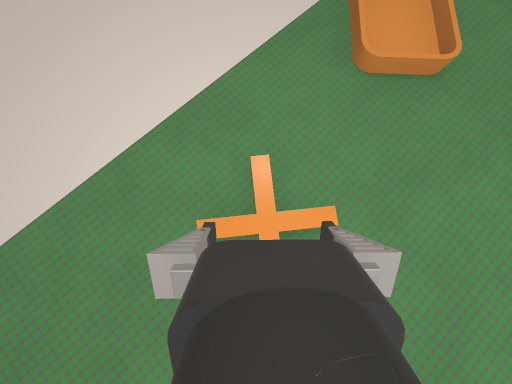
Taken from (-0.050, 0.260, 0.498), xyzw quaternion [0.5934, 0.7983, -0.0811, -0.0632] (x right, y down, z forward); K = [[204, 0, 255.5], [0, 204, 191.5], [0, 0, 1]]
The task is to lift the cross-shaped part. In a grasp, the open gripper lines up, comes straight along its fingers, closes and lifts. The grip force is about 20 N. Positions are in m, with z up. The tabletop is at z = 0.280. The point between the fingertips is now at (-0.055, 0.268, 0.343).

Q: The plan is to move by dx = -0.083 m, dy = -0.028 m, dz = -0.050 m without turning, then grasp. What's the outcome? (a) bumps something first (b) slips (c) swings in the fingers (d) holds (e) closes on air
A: d

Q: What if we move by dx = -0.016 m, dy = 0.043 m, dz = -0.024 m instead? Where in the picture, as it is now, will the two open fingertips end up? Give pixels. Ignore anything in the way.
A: (274, 228) and (363, 227)

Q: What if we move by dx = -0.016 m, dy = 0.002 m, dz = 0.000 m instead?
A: (225, 212) and (327, 211)

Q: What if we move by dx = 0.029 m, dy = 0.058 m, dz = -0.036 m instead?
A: (275, 285) and (364, 284)

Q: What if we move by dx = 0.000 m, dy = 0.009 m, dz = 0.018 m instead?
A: (224, 236) and (342, 235)
